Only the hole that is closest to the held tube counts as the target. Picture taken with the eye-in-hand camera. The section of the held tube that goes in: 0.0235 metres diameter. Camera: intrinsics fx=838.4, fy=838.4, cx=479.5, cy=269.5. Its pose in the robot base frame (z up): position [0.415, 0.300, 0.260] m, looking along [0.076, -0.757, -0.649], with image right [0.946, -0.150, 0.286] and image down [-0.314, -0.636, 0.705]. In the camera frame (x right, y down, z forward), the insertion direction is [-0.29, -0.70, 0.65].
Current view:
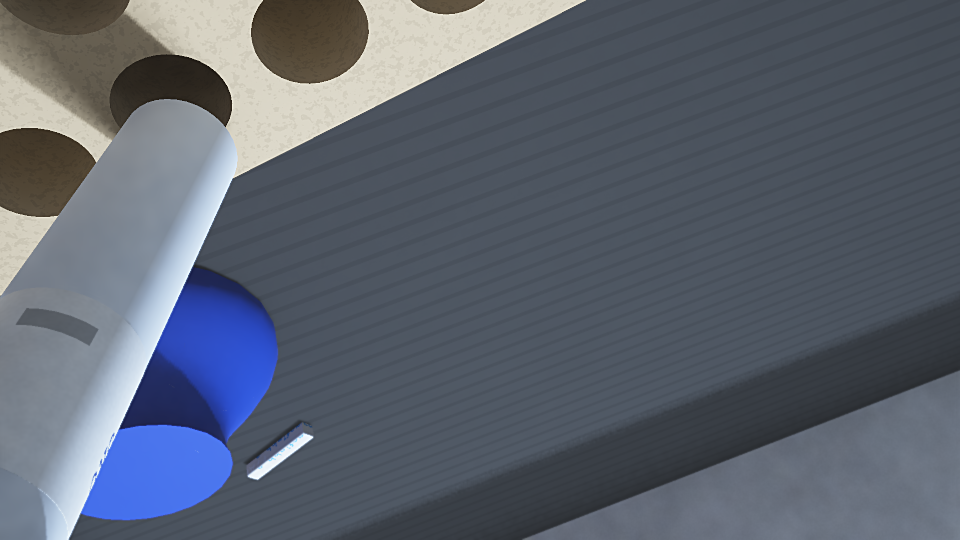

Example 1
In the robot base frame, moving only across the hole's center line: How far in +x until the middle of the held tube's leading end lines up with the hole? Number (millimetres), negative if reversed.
+1.3

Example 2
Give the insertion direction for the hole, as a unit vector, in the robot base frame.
[0.00, 0.00, -1.00]

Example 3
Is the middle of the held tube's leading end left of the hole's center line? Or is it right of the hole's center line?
Right

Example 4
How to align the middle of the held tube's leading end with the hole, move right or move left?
Left

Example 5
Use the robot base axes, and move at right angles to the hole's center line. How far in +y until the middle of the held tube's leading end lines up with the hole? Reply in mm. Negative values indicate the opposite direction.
+7.2

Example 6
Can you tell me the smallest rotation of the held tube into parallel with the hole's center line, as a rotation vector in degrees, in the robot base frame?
[12, 15, 0]

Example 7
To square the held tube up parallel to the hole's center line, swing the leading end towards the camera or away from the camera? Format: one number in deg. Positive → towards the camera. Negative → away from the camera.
+6

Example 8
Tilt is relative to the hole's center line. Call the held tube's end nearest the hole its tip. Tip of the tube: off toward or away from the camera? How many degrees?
Away, 6°

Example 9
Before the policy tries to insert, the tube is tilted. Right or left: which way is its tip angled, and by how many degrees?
Right, 18 degrees

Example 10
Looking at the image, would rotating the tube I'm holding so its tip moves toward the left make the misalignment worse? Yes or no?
No

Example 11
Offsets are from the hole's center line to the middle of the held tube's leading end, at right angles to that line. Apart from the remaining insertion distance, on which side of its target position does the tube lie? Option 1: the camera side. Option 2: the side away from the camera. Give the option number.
2

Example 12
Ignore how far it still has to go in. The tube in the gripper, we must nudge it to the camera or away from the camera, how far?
To the camera, 7.2 mm.
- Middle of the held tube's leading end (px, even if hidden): [182, 147]
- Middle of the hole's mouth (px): [172, 105]
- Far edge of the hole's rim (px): [176, 151]
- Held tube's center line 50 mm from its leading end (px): [93, 300]
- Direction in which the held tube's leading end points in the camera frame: [0.01, -0.62, 0.79]
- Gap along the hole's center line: 5.1 mm
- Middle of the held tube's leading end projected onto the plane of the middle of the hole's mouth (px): [180, 133]
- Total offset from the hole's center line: 7.3 mm
